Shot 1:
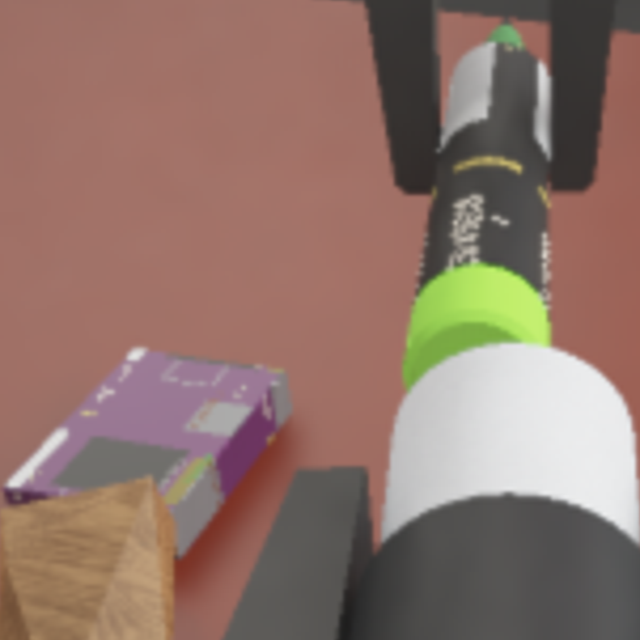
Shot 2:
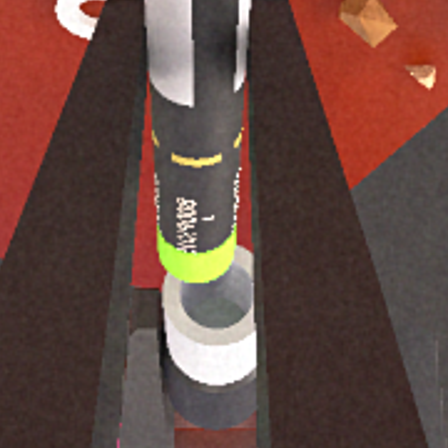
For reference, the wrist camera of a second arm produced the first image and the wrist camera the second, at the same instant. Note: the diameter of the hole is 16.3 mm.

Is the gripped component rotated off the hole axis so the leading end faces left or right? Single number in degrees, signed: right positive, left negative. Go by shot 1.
-1
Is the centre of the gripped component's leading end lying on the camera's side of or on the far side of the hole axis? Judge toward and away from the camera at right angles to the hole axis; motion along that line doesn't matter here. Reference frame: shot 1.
Far side
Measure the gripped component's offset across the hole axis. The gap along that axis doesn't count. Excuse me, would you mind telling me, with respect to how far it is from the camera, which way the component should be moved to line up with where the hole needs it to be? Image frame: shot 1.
Nearer the camera
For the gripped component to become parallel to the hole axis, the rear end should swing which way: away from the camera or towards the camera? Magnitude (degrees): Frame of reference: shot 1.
Towards, 4°
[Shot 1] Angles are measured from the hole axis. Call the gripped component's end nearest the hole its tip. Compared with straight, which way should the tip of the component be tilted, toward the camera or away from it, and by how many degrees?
Away from the camera, 4°
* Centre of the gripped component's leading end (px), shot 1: [474, 378]
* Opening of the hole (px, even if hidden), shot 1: [513, 446]
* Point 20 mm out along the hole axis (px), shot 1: [514, 339]
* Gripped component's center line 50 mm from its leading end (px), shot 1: [491, 196]
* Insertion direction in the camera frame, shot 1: [0.00, 0.60, -0.80]
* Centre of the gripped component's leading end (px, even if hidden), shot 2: [196, 249]
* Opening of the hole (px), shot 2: [217, 291]
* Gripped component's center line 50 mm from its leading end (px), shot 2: [197, 99]
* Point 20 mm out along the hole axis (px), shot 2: [217, 251]
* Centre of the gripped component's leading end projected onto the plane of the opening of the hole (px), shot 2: [197, 281]
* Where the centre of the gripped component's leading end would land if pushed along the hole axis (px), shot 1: [470, 465]
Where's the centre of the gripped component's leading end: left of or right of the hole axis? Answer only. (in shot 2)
Left
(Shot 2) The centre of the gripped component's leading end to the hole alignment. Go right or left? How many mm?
Right, 4.2 mm
